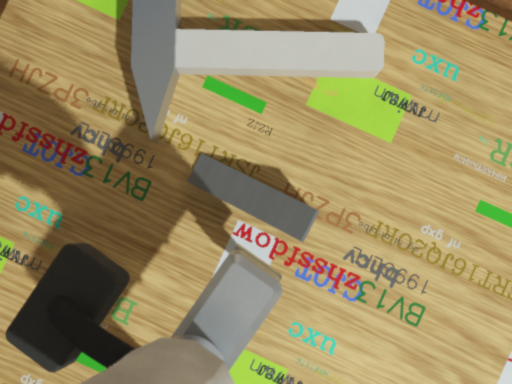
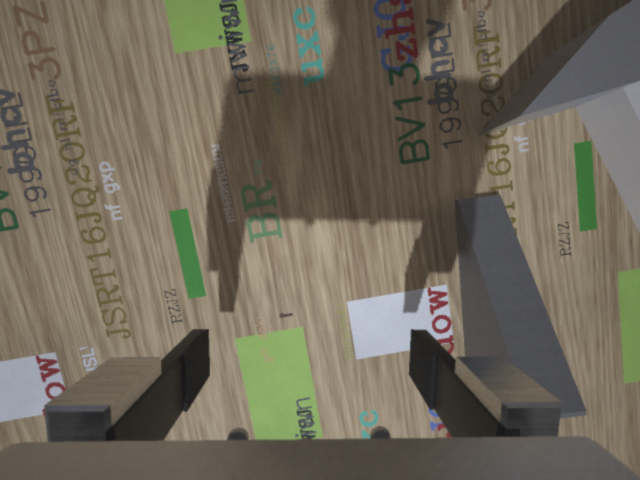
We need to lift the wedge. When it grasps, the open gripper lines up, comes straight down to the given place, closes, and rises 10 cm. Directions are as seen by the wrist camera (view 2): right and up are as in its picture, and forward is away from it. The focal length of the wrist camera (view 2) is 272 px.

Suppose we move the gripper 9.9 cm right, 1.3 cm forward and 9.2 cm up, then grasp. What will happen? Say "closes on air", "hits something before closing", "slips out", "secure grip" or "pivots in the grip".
closes on air

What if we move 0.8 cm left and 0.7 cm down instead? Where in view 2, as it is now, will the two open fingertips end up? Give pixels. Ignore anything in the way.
(192, 367) and (392, 366)

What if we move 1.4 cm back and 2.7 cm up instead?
(196, 303) and (419, 304)
